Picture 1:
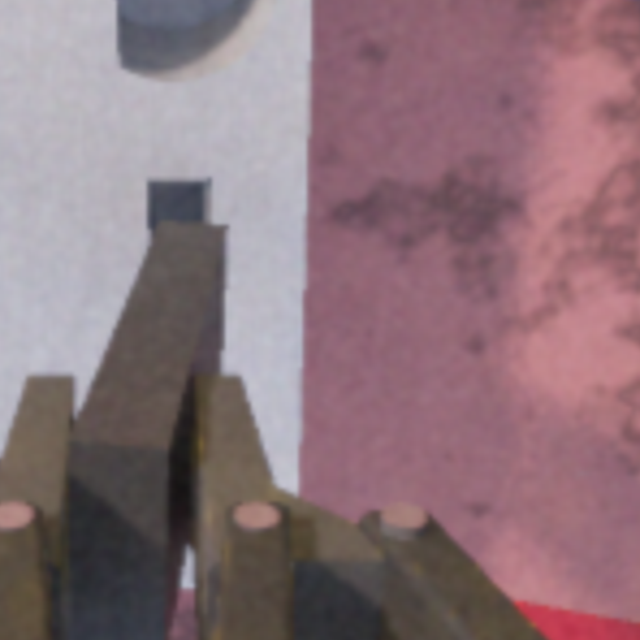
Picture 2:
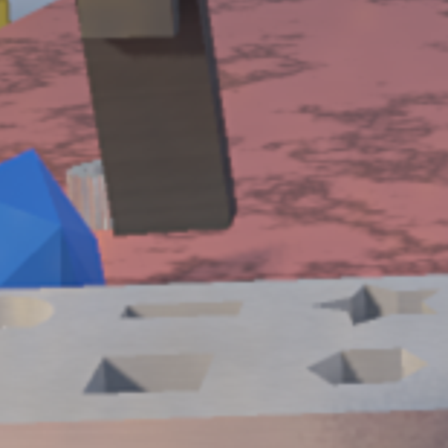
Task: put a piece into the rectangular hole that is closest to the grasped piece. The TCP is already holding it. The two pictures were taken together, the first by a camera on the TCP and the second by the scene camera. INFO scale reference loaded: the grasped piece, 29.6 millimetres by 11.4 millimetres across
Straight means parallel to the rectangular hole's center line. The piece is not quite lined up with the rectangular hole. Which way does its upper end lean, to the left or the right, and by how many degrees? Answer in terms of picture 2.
To the left, 5°
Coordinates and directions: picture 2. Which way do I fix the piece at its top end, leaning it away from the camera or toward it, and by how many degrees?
Away from the camera, 8°
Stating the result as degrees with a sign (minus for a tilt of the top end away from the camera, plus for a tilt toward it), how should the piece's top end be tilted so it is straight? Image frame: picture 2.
-8°
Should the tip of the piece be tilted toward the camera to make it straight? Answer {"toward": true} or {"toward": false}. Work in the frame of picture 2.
{"toward": true}
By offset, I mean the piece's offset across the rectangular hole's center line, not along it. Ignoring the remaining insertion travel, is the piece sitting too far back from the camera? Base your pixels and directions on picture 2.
Yes.
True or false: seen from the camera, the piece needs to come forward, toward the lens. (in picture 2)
True
